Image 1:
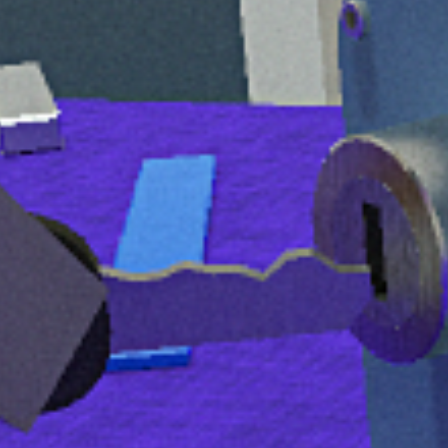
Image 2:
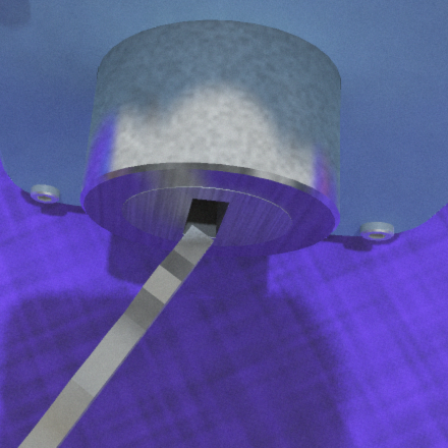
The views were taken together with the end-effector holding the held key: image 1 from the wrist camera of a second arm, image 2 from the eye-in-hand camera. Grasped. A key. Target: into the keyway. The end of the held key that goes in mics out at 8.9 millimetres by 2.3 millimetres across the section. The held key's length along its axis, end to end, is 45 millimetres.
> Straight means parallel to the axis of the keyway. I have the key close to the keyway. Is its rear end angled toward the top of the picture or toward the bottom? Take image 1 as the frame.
Top

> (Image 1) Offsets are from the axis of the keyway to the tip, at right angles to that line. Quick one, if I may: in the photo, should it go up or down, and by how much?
Up, 2.5 mm

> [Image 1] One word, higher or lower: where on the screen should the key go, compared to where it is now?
higher

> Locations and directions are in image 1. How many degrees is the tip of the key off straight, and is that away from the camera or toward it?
29°, toward the camera

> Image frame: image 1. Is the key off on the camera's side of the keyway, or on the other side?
the other side

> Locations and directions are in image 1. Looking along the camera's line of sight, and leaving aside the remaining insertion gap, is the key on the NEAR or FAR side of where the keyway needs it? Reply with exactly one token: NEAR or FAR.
FAR
